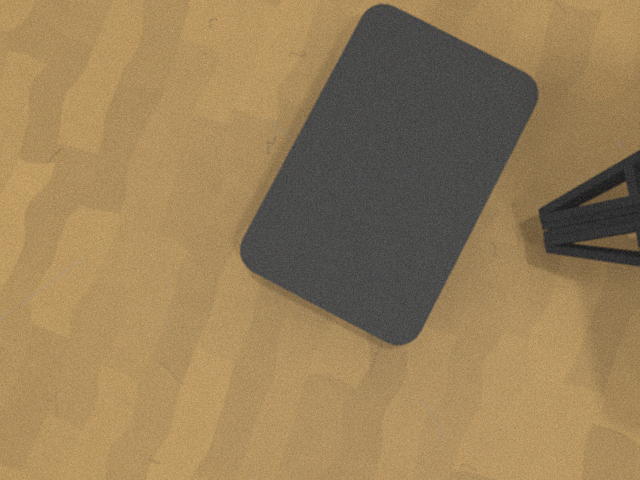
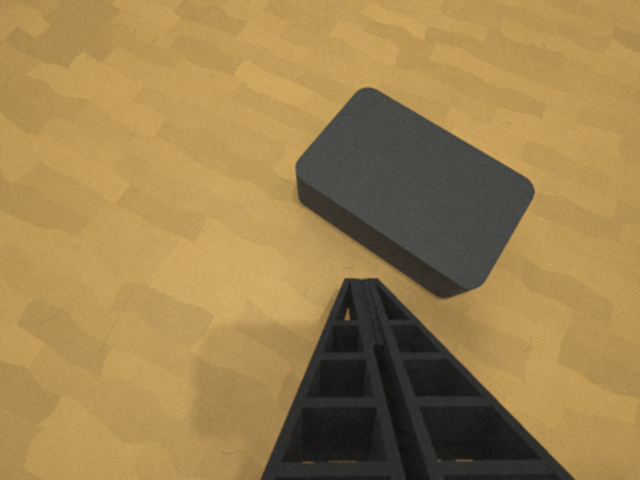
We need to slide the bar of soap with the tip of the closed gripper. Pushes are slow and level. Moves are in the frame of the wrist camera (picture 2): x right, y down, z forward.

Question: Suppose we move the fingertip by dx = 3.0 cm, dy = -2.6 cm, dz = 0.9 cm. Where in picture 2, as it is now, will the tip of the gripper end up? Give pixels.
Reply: (434, 221)

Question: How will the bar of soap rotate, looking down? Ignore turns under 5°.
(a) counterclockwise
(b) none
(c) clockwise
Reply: a

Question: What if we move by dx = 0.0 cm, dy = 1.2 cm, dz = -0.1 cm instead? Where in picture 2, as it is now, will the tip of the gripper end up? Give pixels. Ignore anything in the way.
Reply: (360, 323)

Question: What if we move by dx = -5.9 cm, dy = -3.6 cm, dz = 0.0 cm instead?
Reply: (199, 191)
